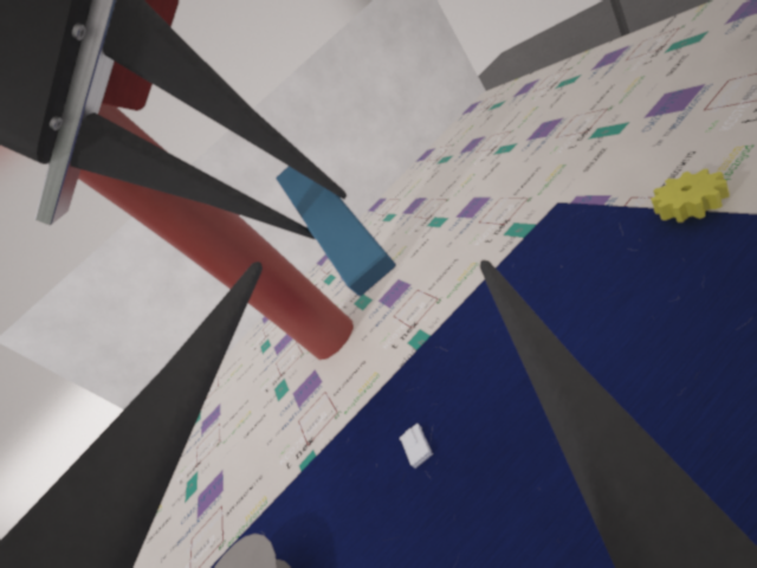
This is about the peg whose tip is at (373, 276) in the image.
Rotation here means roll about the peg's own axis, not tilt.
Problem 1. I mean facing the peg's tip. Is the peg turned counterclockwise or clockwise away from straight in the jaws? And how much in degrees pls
Clockwise, 20°

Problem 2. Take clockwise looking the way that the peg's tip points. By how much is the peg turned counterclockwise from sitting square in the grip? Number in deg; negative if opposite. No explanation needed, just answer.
20

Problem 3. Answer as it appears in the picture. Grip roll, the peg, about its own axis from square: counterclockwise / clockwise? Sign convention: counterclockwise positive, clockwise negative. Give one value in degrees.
-20

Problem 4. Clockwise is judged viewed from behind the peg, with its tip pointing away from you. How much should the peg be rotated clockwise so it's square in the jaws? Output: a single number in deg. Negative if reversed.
20
